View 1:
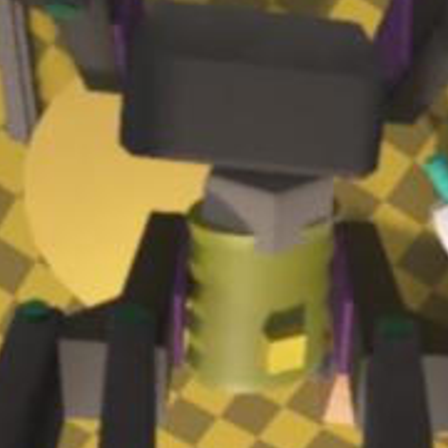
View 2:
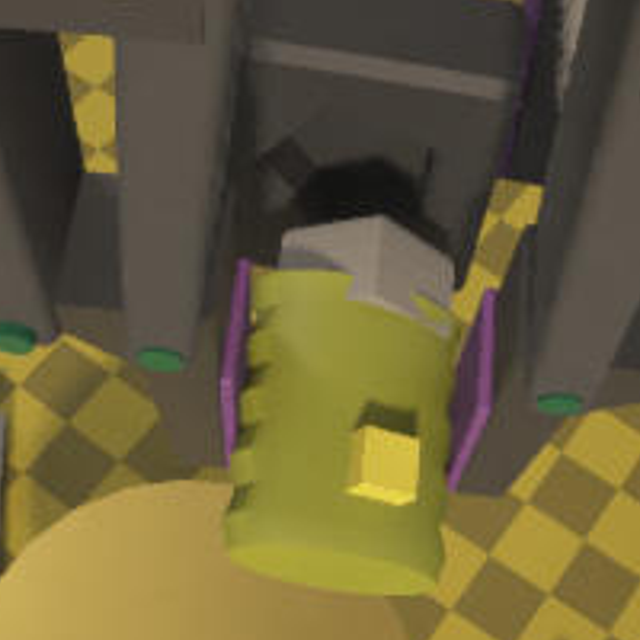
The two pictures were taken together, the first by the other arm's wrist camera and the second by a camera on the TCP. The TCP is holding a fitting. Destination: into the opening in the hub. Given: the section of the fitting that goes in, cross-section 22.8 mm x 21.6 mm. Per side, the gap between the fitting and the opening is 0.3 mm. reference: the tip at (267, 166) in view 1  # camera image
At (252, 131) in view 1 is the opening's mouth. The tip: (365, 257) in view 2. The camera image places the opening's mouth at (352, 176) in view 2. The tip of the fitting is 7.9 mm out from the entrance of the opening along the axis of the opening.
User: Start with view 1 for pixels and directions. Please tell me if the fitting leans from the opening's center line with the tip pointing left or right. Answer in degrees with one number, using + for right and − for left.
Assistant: -3
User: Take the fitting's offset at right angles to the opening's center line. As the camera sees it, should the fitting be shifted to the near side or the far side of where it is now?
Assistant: the near side
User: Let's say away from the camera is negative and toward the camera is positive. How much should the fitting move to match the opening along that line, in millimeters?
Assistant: +6.7 mm
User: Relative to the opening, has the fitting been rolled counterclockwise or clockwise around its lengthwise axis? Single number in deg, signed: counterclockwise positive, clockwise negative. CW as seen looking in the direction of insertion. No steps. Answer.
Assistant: -24
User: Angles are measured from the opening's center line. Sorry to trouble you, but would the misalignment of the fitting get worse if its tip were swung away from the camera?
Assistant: No
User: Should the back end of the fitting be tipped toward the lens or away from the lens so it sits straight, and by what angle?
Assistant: Toward the lens, 6°
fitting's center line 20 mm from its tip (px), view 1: (261, 264)
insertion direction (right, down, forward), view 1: [0.14, -0.97, -0.22]
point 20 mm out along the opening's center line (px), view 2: (328, 302)
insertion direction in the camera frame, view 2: [0.07, -0.88, 0.48]
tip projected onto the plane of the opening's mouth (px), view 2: (373, 210)
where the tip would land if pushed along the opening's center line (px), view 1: (272, 122)
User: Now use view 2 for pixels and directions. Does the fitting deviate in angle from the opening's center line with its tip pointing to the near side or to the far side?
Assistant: near side
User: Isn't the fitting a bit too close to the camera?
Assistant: No
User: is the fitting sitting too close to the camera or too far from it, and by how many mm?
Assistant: too far from the camera, 6.5 mm
